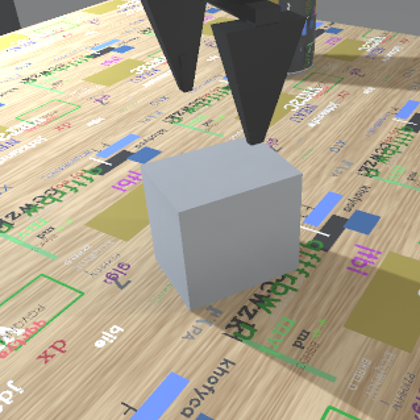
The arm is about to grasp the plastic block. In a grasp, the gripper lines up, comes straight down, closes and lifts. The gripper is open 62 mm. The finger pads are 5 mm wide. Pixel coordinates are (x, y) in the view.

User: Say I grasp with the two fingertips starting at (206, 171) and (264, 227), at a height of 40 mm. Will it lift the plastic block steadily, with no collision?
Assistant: Yes
